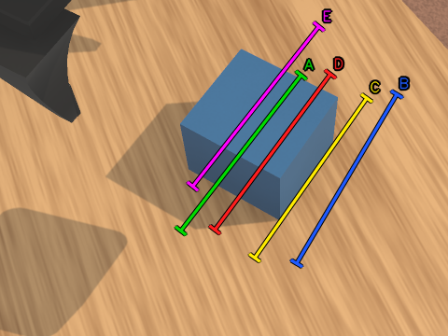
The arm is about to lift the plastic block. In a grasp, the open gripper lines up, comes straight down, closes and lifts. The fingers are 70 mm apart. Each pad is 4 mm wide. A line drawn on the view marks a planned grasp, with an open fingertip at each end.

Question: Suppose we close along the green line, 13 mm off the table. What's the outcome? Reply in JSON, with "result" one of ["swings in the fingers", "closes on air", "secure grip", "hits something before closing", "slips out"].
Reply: {"result": "secure grip"}
